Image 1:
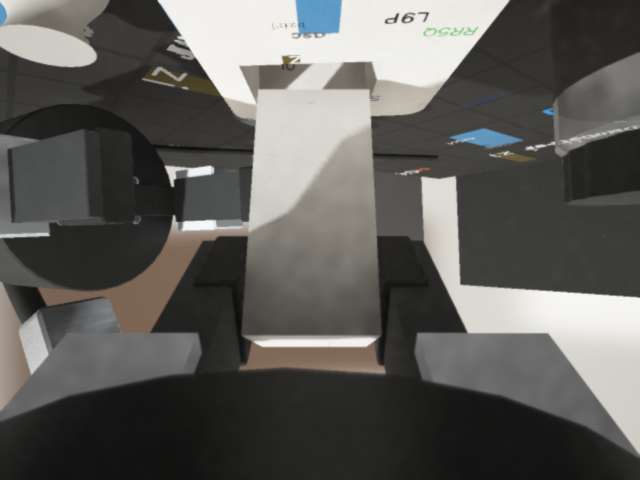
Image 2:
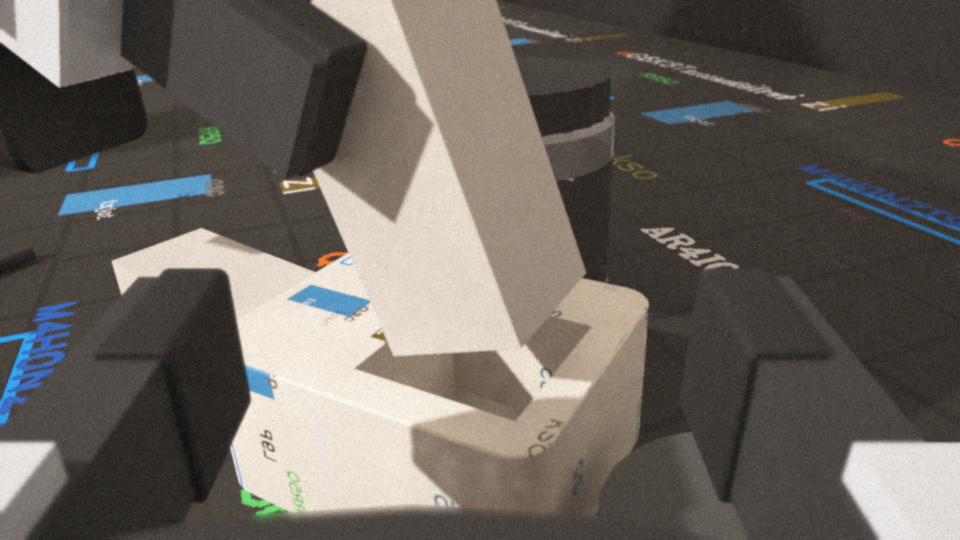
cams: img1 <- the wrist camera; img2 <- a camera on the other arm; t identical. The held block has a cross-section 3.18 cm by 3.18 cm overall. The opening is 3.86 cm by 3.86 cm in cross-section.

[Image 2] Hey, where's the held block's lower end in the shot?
[491, 314]
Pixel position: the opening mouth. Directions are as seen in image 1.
[312, 90]
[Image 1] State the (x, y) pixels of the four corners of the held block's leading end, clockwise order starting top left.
[258, 89], [369, 89], [359, 149], [271, 149]
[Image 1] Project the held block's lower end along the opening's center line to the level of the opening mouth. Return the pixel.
[313, 95]
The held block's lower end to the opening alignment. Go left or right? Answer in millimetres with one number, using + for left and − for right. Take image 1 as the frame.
0.3
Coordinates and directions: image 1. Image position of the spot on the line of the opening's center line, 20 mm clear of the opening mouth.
[314, 154]
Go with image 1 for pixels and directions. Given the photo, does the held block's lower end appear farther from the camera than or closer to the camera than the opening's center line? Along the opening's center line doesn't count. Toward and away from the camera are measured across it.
farther
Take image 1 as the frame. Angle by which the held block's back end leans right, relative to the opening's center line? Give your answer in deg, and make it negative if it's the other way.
-2
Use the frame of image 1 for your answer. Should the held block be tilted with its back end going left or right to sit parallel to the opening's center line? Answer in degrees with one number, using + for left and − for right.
-2
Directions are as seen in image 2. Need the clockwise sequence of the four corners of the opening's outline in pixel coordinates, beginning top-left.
[353, 368], [449, 291], [592, 326], [515, 421]
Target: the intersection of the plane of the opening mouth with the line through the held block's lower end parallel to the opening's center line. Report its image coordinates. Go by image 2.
[493, 350]
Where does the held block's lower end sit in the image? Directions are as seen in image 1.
[314, 123]
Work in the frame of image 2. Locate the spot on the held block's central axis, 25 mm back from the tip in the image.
[450, 206]
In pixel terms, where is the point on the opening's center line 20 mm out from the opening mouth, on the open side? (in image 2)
[473, 265]
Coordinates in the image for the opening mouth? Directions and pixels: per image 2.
[477, 346]
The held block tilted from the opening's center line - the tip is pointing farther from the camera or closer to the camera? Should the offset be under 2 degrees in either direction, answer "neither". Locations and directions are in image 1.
farther
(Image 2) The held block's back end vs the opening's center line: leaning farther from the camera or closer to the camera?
farther
